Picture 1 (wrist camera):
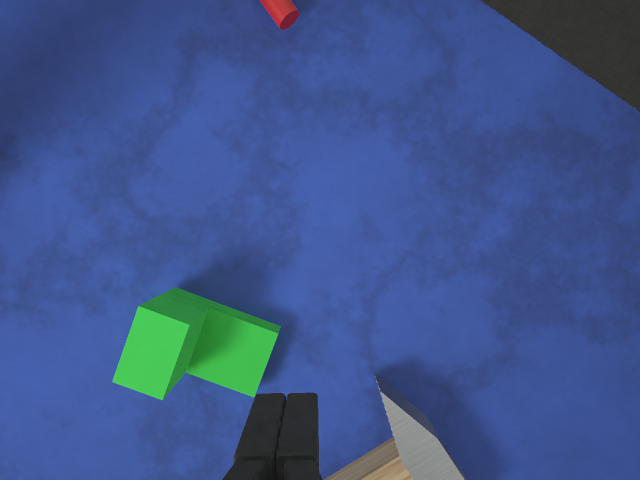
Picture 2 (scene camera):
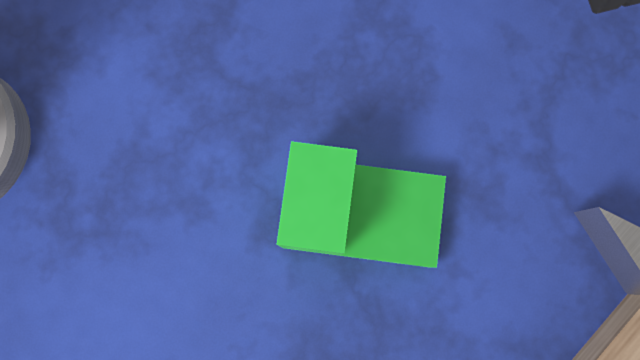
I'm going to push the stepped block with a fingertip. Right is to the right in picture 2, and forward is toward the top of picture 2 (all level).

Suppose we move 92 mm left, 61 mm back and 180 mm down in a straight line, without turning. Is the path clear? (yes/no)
no
